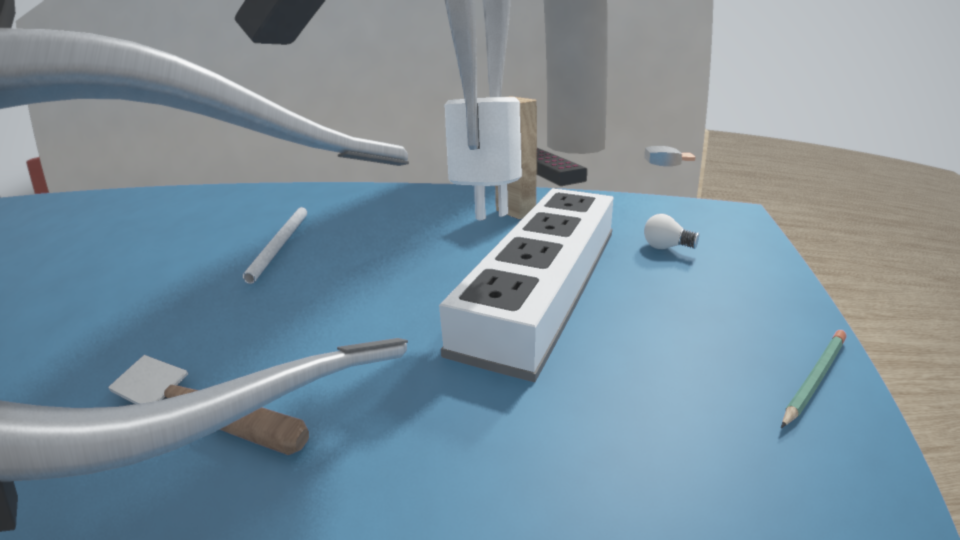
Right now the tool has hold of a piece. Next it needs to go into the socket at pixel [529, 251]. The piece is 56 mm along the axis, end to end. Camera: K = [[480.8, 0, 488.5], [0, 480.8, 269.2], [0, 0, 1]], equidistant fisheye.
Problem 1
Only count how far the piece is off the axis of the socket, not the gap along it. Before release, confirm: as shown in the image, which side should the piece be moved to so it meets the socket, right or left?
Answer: Right

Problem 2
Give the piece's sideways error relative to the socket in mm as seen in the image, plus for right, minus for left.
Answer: -21.6 mm

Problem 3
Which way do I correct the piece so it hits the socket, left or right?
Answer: right

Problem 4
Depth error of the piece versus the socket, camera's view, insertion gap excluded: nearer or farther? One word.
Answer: nearer

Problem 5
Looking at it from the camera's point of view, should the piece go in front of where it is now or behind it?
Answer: behind

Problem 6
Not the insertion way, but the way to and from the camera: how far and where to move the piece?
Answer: 17.4 mm farther from the camera

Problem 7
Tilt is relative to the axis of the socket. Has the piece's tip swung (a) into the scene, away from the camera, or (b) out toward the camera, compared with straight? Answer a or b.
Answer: b
